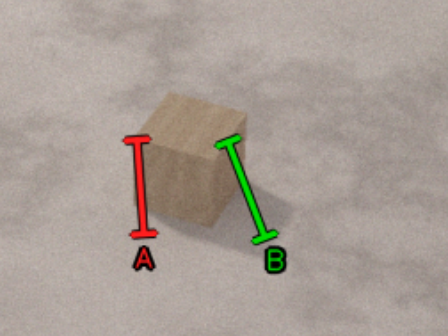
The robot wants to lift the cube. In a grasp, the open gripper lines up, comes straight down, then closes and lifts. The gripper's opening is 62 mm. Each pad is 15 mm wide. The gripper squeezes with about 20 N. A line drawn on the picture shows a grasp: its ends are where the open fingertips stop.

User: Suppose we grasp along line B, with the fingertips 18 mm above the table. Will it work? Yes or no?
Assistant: No
